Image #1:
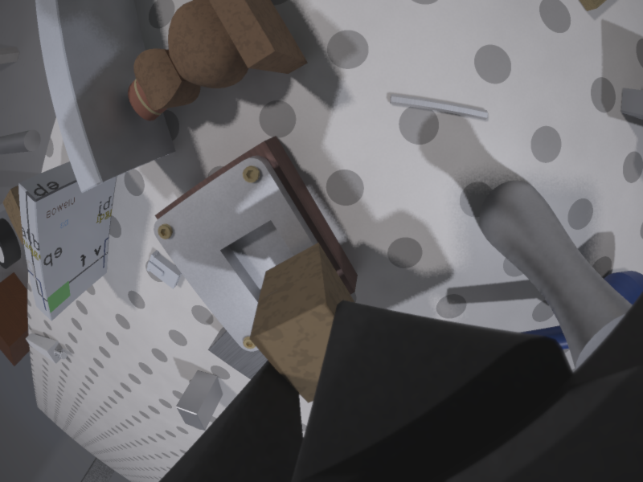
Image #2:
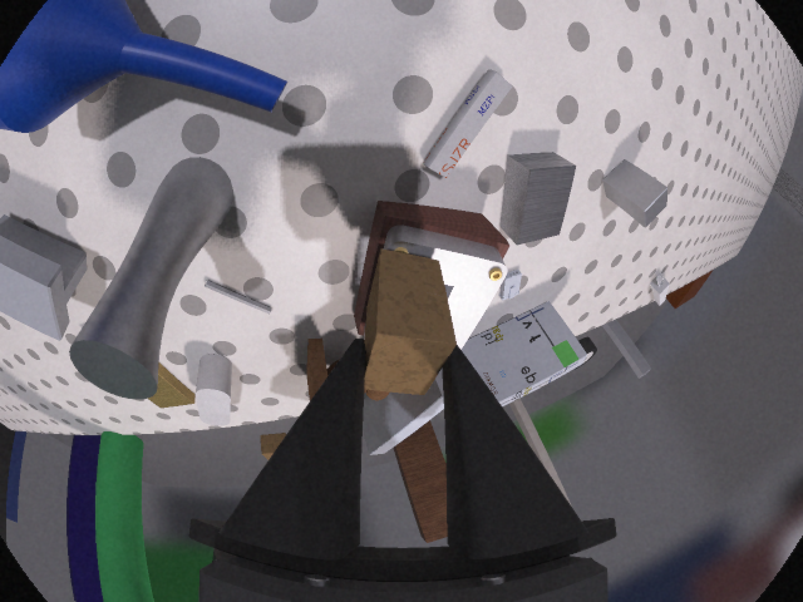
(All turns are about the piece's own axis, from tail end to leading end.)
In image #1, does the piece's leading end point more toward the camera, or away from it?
away

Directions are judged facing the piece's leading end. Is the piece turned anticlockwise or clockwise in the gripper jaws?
anticlockwise

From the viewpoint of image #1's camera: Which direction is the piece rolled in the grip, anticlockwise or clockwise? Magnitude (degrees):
13.6° clockwise

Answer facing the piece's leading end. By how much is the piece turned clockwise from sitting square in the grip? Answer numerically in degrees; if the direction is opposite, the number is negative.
-13.6
